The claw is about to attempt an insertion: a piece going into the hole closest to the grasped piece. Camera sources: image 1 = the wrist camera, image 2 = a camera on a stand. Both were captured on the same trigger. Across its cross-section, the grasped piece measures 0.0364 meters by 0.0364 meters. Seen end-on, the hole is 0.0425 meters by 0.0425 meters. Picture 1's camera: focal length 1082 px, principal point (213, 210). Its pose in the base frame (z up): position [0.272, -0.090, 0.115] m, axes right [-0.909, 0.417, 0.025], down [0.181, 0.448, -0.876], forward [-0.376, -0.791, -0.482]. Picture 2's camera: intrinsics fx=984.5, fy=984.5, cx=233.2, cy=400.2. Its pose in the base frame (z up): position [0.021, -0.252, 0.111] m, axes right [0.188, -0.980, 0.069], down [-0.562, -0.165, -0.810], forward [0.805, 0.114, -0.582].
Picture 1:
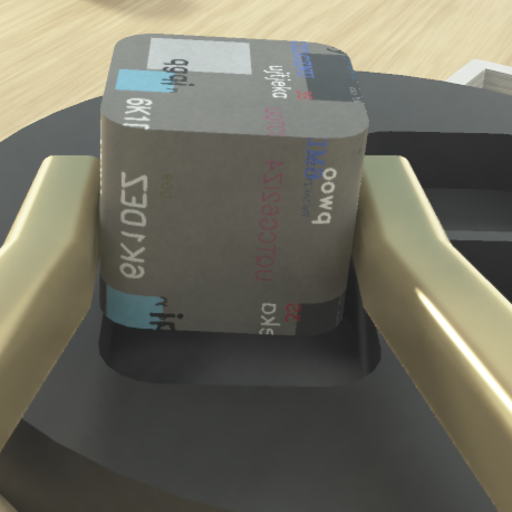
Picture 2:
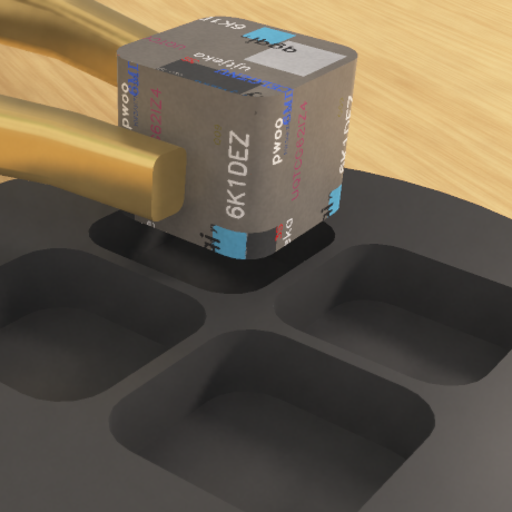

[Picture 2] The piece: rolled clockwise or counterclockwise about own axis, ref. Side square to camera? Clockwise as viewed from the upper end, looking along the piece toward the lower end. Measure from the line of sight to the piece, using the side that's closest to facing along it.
Clockwise
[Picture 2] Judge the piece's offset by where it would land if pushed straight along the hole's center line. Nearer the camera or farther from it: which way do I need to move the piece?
Nearer the camera.
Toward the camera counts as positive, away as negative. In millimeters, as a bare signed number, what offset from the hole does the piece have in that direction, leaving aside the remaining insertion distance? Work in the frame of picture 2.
-1
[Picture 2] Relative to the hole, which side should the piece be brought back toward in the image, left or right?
Left
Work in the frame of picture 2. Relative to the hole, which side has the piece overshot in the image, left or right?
Right
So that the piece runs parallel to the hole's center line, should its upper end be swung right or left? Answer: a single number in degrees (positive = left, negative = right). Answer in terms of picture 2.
-1
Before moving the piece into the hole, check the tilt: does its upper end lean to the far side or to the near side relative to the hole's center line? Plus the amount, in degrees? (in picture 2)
1° to the near side
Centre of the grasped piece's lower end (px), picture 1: (220, 265)
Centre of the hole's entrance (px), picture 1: (238, 302)
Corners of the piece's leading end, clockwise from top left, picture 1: (115, 204), (324, 215), (347, 338), (95, 326)
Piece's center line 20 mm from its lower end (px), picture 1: (228, 151)
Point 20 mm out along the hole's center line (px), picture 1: (243, 191)
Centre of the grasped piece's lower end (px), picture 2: (231, 205)
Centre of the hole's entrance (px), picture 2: (213, 232)
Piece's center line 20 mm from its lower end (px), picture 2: (235, 111)
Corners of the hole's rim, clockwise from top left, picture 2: (68, 233), (194, 174), (352, 230), (237, 304)
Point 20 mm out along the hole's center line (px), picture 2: (219, 140)
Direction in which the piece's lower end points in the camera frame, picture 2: [-0.05, 0.80, 0.60]
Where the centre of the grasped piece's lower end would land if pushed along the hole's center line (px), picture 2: (229, 230)
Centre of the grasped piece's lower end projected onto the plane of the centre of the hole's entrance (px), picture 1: (219, 295)
